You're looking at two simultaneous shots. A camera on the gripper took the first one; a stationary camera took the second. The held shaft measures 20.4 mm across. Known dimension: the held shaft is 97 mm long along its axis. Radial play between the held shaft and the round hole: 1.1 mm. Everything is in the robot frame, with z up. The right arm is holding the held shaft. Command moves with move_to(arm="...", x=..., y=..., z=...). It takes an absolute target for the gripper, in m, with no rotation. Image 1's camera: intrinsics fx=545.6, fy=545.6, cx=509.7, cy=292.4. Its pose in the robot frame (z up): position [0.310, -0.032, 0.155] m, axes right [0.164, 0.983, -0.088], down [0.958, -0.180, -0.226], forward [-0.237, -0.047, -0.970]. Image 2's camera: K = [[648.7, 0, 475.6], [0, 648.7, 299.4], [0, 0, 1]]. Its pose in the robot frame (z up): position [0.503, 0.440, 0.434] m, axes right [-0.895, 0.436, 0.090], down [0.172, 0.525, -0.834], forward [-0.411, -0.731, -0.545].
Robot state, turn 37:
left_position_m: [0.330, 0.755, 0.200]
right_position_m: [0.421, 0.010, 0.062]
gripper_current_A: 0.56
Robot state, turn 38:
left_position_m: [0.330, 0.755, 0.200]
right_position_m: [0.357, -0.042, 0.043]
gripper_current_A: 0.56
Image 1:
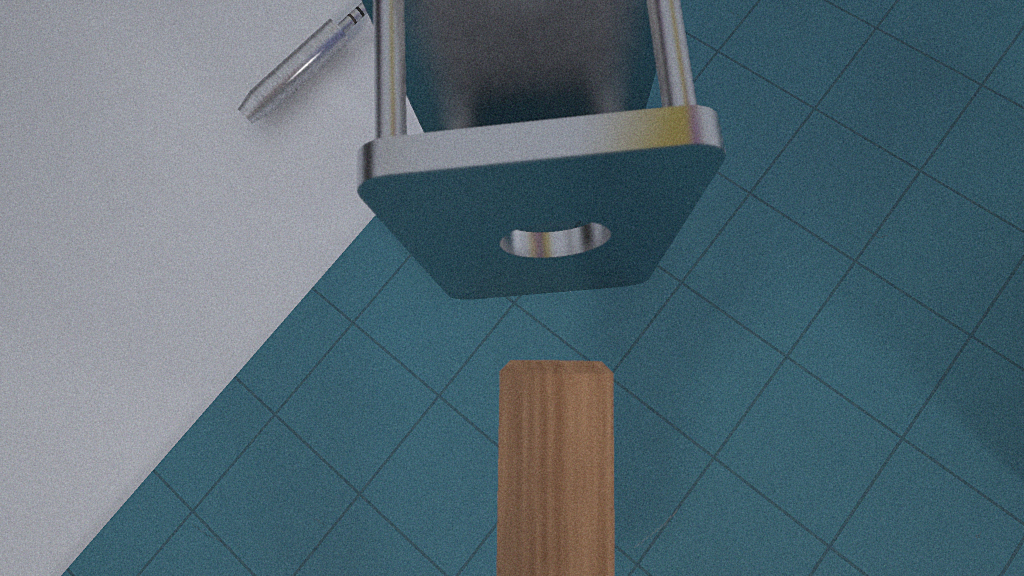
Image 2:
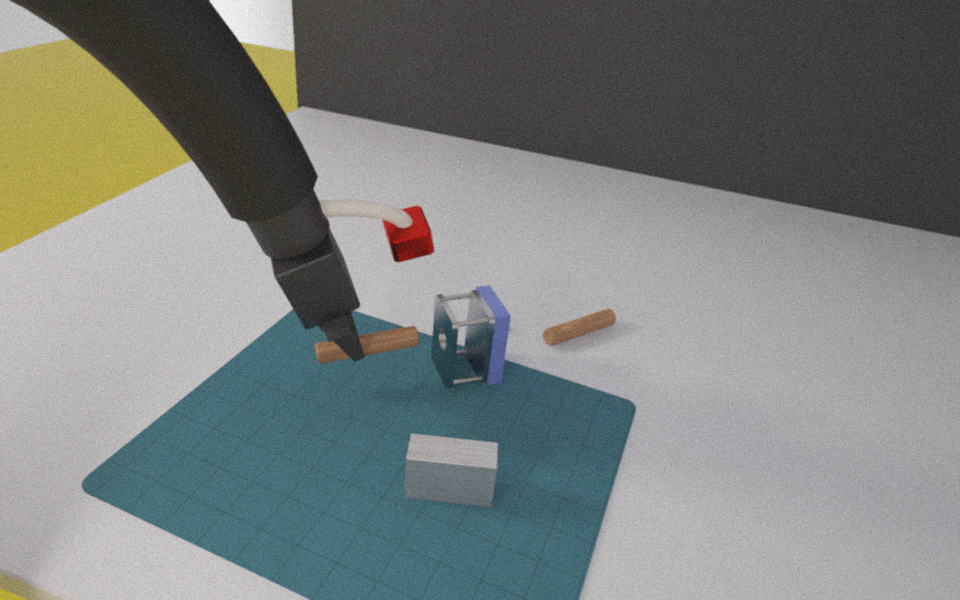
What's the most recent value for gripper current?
0.56 A

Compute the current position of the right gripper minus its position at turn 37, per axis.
[-0.064, -0.052, -0.019]
